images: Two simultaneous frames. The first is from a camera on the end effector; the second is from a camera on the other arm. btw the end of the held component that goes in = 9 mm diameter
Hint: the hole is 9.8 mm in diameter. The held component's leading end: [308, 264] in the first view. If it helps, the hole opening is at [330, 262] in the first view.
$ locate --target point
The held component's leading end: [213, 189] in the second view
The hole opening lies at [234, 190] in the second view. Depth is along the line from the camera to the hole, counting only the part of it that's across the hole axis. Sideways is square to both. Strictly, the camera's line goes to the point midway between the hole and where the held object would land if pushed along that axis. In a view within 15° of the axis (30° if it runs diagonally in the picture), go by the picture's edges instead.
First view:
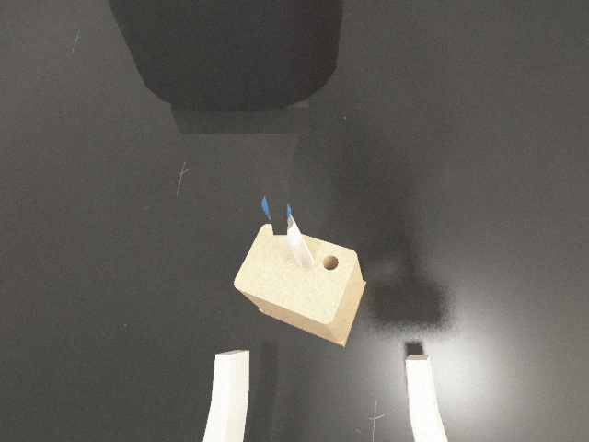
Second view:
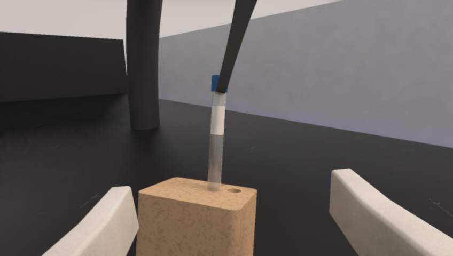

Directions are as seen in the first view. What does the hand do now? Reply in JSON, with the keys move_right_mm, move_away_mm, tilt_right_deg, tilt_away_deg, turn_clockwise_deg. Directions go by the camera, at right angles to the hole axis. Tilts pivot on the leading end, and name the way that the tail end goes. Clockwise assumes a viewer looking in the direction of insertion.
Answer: {"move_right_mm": 13.0, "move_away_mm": -5.4, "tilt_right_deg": 0, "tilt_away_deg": 0, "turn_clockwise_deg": 0}
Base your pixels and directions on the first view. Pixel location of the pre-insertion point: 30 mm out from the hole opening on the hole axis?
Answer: [322, 242]
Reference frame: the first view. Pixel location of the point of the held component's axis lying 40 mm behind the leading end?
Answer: [293, 237]
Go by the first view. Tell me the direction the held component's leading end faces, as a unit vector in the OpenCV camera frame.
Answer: [0.23, 0.46, 0.86]
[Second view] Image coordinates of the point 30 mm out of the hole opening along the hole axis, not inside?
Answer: [236, 147]
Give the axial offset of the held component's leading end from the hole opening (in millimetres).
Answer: 0.1 mm
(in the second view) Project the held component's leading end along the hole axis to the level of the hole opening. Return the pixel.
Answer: [213, 189]
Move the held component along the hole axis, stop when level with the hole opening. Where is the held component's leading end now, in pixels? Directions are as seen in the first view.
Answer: [308, 264]
